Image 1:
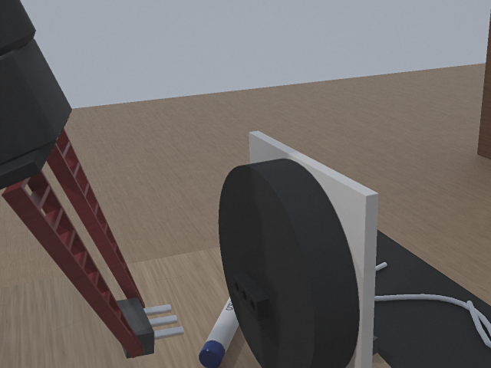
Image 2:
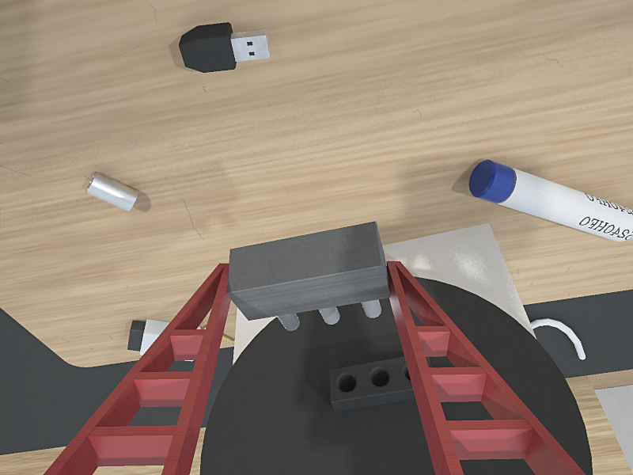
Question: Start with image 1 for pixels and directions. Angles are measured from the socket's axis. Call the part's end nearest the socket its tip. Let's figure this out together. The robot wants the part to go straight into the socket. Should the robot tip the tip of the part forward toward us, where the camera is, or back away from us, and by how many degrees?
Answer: Forward toward us, 3 degrees.
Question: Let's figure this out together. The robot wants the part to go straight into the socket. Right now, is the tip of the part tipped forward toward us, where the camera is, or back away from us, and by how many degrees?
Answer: Back away from us, 3 degrees.
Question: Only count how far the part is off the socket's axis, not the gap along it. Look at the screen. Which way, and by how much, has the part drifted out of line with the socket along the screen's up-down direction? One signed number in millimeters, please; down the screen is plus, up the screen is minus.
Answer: +2.4 mm
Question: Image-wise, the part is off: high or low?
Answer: Low
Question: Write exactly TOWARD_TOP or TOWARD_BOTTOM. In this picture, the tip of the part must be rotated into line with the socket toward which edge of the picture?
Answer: TOWARD_TOP
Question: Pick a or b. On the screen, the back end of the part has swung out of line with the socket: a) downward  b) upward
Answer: b
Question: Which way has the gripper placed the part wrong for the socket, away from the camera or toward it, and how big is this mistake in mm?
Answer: Toward the camera, 6.2 mm.
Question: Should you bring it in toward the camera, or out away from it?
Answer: Out away from it
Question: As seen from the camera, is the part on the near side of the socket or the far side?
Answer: near
